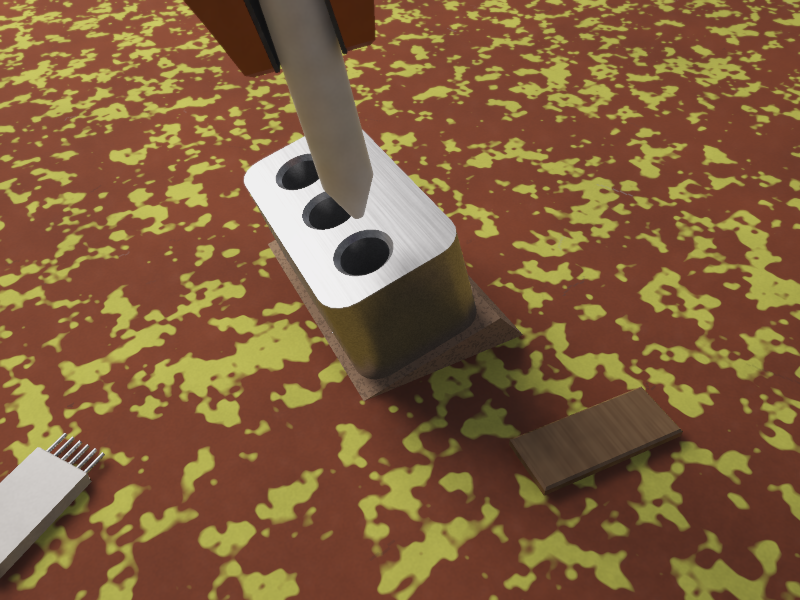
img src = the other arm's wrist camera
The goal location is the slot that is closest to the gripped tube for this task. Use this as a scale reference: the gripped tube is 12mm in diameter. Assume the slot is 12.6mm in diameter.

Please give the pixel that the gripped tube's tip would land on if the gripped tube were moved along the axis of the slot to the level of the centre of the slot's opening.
[368, 241]
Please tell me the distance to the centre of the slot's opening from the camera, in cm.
16.5 cm
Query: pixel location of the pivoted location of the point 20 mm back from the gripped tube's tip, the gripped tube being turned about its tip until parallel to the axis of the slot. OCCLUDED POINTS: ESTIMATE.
[331, 147]
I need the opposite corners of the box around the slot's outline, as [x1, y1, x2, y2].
[338, 233, 387, 271]
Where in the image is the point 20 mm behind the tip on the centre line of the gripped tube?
[337, 144]
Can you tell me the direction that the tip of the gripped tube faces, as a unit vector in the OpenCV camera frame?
[0.20, 0.66, 0.73]
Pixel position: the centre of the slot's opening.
[363, 252]
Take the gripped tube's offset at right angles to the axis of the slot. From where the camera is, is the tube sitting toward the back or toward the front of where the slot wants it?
back
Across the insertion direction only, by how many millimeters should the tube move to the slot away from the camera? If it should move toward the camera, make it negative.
-3 mm
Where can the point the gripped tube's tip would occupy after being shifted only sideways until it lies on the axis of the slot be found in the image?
[352, 226]
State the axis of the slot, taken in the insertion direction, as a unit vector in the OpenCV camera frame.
[0.26, 0.61, 0.75]
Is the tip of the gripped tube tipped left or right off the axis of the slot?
left
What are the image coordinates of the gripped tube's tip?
[358, 214]
